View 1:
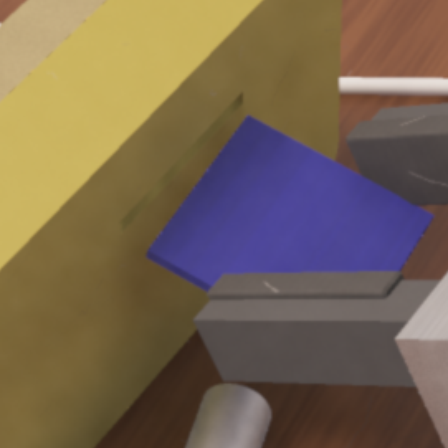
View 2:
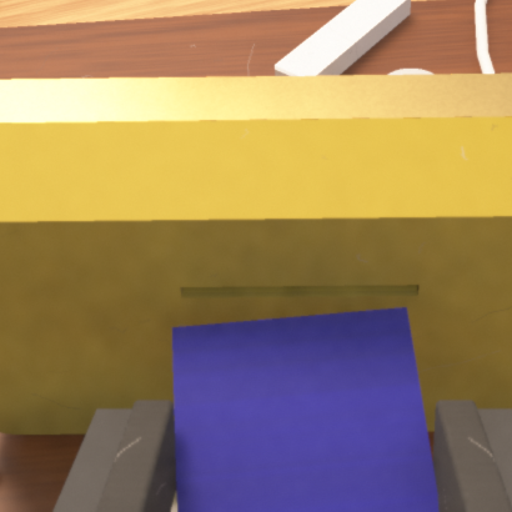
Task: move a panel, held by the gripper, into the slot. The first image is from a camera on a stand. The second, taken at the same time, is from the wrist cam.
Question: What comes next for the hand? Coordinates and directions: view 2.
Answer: Tilt the panel's tail end 6° to the left and 16° toward the viewer, pivoting on its leading end. Shift the panel 0.002 m to the right and 0.003 m toward the viewer. Then push it straight in.
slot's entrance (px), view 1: [183, 160]
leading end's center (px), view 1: [197, 183]
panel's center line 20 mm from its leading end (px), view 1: [290, 234]
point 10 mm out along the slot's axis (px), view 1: [228, 178]
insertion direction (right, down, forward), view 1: [-0.82, -0.35, 0.46]
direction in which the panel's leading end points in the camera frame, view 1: [-0.85, -0.48, 0.19]
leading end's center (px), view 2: [290, 318]
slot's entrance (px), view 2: [299, 291]
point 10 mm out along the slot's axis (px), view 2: [299, 335]
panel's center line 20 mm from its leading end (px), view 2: [300, 428]
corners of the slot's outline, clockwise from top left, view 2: [180, 287], [419, 284], [417, 295], [181, 297]
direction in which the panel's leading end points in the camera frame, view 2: [-0.10, -0.87, 0.48]
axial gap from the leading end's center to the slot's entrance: 0.004 m
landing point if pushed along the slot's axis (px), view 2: [290, 300]
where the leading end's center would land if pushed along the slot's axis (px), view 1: [178, 176]

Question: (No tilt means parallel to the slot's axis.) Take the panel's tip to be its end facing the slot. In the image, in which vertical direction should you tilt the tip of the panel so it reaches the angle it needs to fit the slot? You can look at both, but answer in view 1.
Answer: Down
